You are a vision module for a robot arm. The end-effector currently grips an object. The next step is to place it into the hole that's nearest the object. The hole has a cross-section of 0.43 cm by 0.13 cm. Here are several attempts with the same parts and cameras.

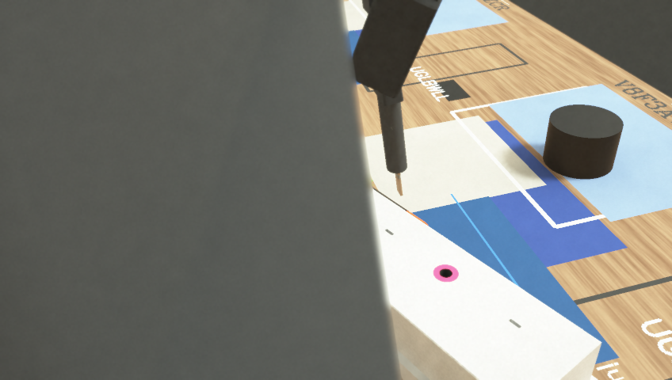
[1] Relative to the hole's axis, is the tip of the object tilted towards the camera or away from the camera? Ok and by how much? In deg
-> away, 4 degrees
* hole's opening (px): (389, 232)
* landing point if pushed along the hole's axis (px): (400, 235)

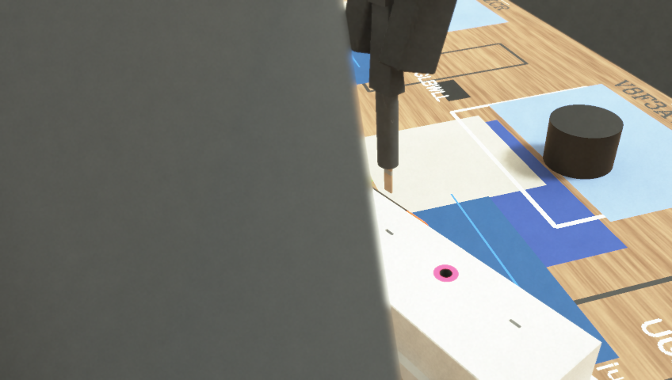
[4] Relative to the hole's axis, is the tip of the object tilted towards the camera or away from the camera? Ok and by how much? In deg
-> 0 degrees
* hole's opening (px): (389, 232)
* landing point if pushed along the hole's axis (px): (389, 232)

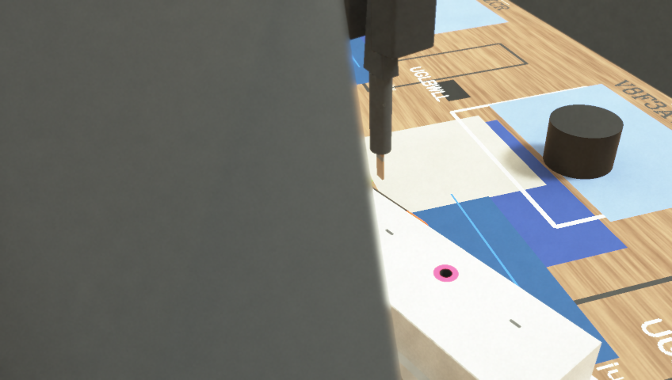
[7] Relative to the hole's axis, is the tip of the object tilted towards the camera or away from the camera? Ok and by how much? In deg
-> away, 2 degrees
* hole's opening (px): (389, 232)
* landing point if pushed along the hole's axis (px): (382, 236)

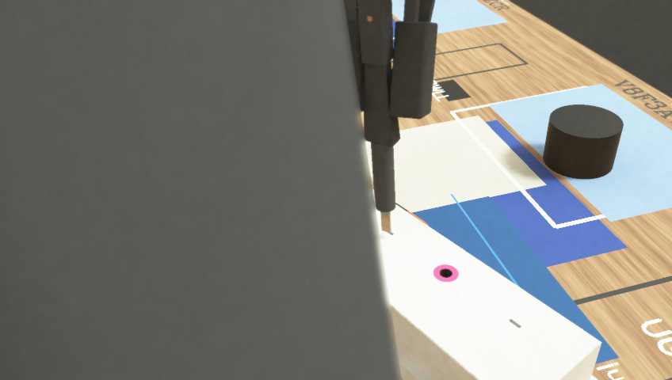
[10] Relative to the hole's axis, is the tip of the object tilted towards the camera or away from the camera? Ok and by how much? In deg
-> 0 degrees
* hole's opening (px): (389, 232)
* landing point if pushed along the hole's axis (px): (386, 236)

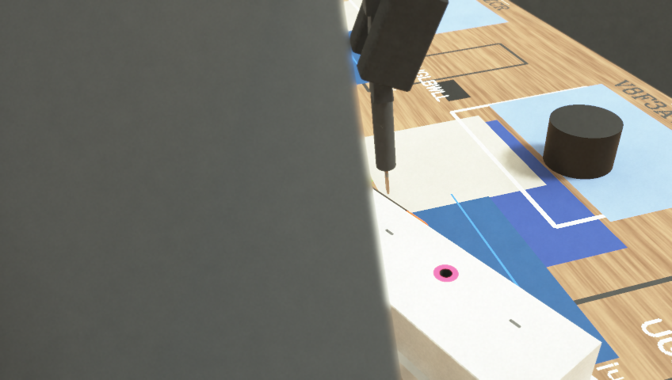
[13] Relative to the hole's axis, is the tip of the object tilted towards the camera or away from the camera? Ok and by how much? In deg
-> away, 3 degrees
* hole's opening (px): (389, 232)
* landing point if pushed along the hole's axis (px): (388, 226)

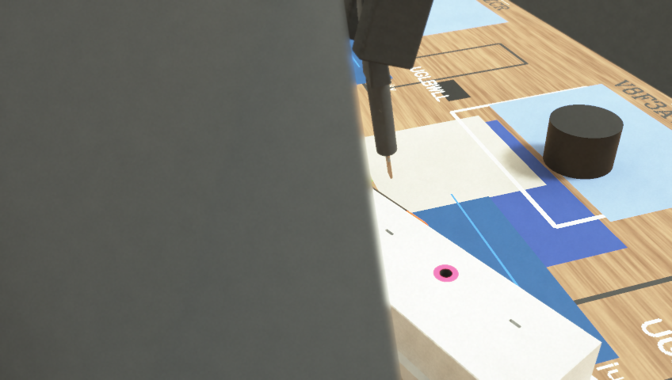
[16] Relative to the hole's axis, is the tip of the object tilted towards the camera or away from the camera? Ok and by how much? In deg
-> away, 6 degrees
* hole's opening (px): (389, 232)
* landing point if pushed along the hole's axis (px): (391, 230)

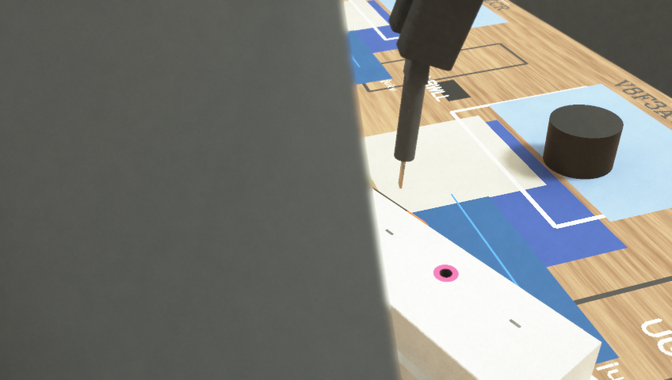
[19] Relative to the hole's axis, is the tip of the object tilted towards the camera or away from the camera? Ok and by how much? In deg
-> towards, 4 degrees
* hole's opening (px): (389, 232)
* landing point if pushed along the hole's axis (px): (400, 236)
